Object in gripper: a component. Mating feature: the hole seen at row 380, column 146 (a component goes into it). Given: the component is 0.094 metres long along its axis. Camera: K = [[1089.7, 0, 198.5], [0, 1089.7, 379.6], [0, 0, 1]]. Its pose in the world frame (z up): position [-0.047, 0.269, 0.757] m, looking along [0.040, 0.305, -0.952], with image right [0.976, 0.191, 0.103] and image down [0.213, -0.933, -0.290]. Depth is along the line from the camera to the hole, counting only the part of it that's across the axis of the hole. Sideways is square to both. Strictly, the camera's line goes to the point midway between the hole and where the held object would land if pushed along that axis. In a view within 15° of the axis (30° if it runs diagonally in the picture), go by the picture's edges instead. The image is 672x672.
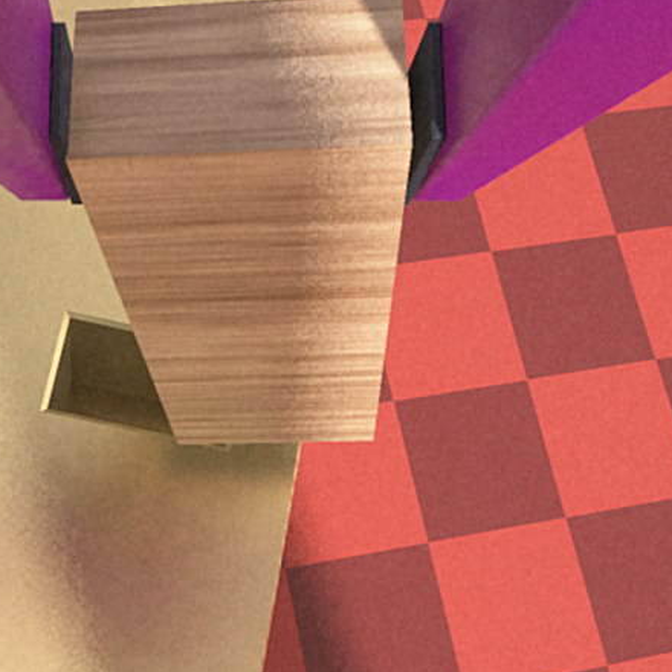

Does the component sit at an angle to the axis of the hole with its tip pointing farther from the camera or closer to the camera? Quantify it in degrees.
Closer, 0.2°
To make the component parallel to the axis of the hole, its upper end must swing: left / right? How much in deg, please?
Right, 12.9°
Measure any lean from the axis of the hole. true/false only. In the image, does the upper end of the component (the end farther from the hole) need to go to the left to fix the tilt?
false
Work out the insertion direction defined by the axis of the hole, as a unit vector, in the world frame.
[0.00, 0.00, -1.00]
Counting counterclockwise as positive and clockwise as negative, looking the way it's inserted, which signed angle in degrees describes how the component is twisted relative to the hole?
10.3°
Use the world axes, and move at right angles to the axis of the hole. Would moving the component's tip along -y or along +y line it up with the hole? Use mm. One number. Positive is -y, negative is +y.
-1.9
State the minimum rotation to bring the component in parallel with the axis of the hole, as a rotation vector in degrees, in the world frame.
[2, 13, 0]
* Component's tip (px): (274, 393)
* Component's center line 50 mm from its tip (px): (259, 268)
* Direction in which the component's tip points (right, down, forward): [0.11, 0.37, 0.92]
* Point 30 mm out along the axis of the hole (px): (157, 329)
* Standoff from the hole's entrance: 14.8 mm
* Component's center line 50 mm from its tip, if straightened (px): (334, 294)
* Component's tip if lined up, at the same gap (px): (151, 356)
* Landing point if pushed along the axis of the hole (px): (261, 414)
